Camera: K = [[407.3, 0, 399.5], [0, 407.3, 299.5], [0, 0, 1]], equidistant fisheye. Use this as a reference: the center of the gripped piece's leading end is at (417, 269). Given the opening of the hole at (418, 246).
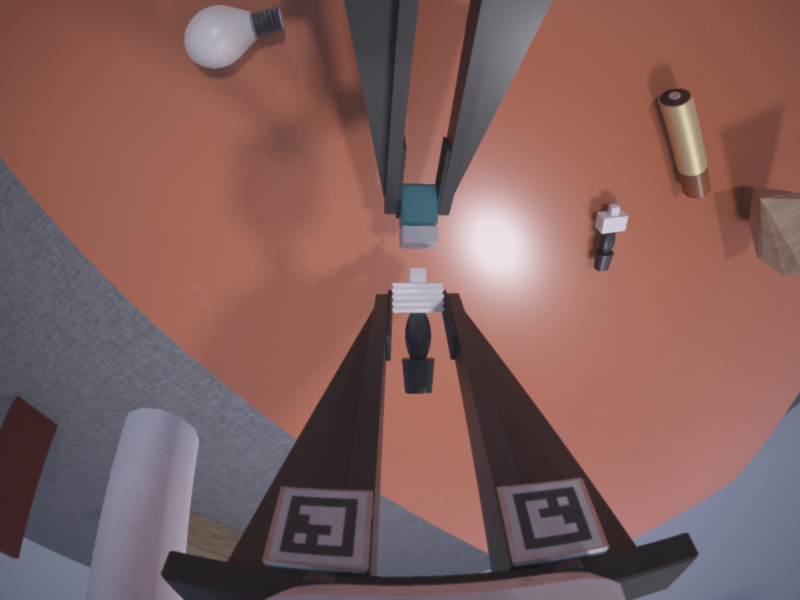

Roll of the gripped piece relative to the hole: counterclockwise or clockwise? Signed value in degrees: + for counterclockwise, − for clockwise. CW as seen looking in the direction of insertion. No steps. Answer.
+5.5

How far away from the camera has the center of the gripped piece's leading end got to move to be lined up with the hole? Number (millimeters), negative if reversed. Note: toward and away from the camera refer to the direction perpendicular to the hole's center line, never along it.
+4.2

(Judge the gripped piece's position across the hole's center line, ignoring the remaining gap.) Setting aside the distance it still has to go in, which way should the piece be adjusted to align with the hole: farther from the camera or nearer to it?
Farther

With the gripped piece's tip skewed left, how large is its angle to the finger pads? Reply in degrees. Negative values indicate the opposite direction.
0.0

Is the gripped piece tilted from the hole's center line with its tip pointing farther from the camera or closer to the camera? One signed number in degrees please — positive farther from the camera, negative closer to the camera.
0.0
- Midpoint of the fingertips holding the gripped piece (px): (417, 300)
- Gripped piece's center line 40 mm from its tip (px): (418, 376)
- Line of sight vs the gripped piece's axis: 82.9°
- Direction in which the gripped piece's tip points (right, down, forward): [-0.01, -1.00, 0.05]
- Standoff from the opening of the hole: 9.3 mm
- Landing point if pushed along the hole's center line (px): (416, 244)
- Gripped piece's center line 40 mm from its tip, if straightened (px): (418, 376)
